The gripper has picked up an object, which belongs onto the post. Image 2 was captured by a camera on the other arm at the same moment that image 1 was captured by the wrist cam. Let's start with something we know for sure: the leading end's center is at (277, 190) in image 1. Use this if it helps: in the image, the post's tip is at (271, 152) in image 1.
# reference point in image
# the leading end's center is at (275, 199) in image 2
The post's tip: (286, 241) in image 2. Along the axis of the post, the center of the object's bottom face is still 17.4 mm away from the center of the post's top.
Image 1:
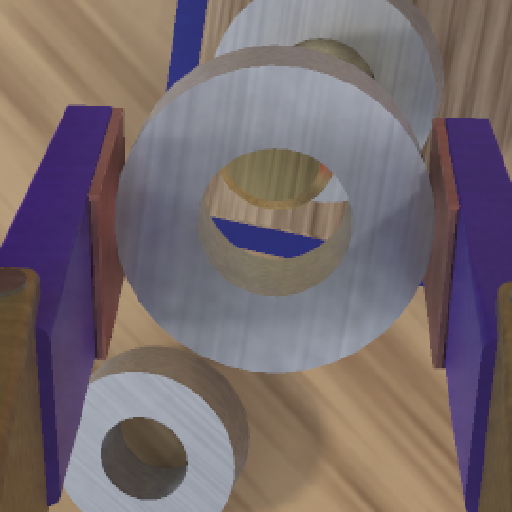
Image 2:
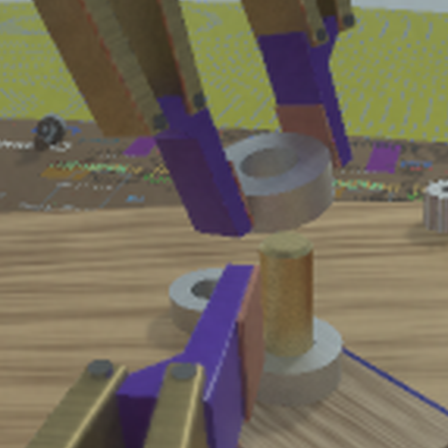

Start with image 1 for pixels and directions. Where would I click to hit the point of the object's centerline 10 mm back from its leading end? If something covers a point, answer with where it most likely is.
(276, 212)
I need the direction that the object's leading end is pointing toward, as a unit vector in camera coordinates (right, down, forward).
[-0.03, -0.23, 0.97]
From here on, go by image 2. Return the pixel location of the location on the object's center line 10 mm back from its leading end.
(270, 174)
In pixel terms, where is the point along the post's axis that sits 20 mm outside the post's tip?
(285, 188)
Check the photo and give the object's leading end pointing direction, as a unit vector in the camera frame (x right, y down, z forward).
[0.05, 0.80, 0.60]
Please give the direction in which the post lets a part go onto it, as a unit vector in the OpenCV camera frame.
[-0.06, 0.88, 0.47]
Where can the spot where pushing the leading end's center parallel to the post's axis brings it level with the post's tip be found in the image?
(275, 245)
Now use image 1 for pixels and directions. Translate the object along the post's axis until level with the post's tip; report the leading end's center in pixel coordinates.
(301, 158)
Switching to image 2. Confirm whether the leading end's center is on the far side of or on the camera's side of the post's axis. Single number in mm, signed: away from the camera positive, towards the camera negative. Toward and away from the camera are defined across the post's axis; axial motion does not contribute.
-2.9
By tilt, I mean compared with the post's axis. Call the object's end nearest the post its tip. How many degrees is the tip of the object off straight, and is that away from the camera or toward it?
8°, away from the camera
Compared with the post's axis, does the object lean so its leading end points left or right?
right
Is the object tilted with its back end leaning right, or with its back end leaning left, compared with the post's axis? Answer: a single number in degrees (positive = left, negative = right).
7
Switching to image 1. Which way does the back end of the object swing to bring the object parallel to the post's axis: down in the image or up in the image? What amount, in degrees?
0°
